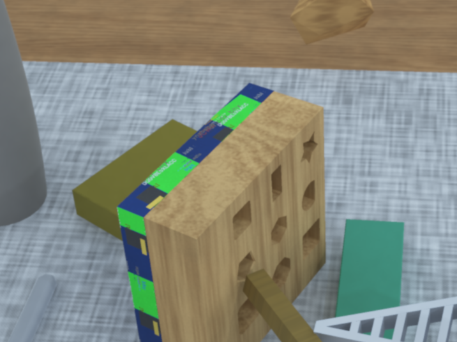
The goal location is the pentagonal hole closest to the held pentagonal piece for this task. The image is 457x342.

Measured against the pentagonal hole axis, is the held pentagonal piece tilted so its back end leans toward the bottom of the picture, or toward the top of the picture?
Down
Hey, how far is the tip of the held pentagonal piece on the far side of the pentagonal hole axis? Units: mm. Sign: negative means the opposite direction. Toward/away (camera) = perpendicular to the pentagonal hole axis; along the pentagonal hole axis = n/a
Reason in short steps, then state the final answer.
Tip at [255, 280], pentagonal hole at [245, 267]
Gap along the axis ≈ 5.1 mm
Pushed straight in, it lands at [245, 276]
Its miss has a component of 3.3 px further from the camera
Scale that way ≈ 0.92 px/mm
Offset = 3.3 / 0.92 = 3.6 mm
=> 3.6
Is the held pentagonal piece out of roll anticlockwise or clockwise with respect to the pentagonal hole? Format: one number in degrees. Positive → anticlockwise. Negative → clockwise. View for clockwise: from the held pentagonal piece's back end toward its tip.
0
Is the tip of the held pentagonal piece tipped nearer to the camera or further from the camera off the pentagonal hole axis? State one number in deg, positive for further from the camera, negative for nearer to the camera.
23
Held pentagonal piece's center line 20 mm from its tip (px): [275, 306]
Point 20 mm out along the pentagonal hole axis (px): [283, 283]
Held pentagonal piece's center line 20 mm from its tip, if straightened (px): [292, 296]
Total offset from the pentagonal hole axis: 5.2 mm
